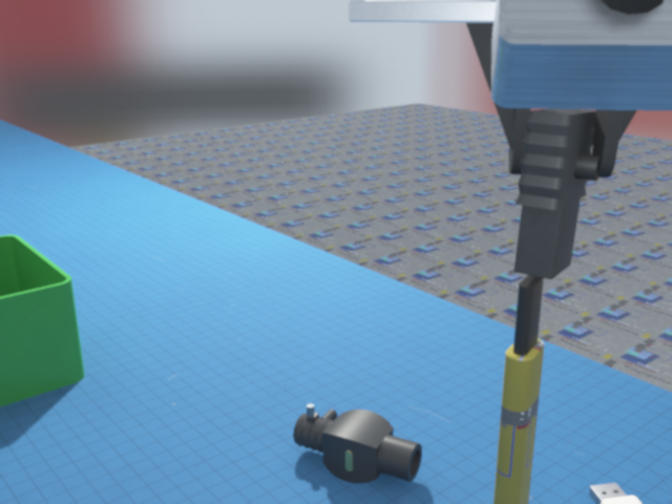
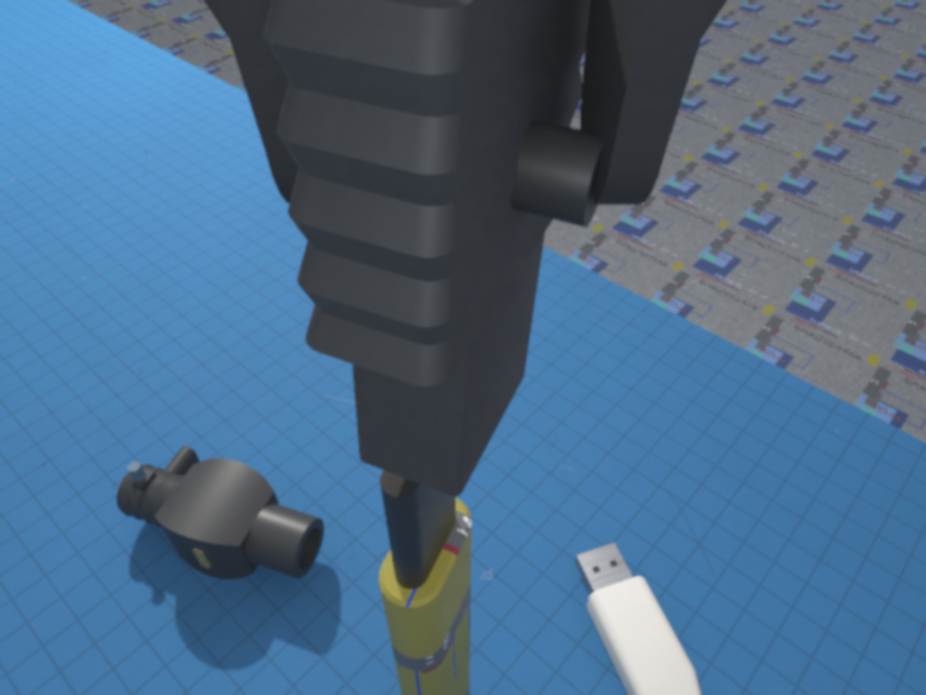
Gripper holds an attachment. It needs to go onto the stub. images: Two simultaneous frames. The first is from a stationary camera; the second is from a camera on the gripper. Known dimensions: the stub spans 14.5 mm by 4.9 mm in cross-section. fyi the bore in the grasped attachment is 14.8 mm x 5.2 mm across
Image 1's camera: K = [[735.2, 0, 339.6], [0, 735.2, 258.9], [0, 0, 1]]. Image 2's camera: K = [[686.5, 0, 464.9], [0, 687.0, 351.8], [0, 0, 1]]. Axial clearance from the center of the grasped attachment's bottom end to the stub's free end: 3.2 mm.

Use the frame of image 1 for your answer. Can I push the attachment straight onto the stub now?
No. Tilt the attachment's rear end 2° left and 5° toward the camera, pivoting on its bottom. Shift the attachment 3.2 mm left and 3.3 mm toward the camera. Then slide it straight on.

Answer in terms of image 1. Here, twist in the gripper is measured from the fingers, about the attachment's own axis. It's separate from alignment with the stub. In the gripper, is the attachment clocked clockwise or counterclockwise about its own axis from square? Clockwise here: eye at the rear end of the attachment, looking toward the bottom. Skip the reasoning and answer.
clockwise
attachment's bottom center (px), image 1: [542, 268]
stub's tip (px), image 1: [531, 280]
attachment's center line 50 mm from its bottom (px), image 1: [564, 113]
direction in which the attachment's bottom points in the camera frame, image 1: [-0.06, 0.96, 0.27]
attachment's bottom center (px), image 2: [447, 414]
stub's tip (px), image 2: [418, 448]
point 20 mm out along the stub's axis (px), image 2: [408, 333]
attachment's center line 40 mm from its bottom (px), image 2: [462, 89]
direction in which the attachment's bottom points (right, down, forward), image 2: [-0.05, 0.75, 0.66]
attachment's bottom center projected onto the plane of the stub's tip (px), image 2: [447, 430]
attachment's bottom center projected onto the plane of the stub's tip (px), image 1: [541, 277]

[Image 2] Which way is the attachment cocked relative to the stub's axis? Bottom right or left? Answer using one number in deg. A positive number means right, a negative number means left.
-3

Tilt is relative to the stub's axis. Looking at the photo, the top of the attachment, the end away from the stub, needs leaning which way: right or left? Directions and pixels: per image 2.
left
